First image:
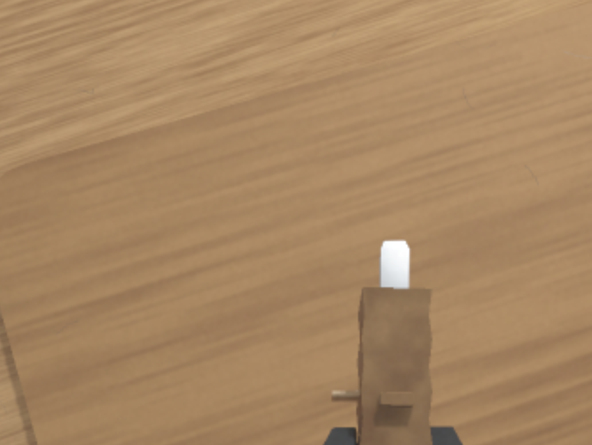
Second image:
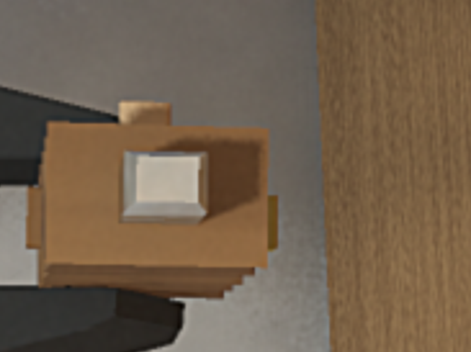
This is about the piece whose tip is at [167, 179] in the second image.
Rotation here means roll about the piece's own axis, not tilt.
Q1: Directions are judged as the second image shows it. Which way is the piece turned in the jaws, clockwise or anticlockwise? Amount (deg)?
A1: 4° anticlockwise
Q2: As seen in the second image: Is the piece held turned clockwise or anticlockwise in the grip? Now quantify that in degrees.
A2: 4° anticlockwise
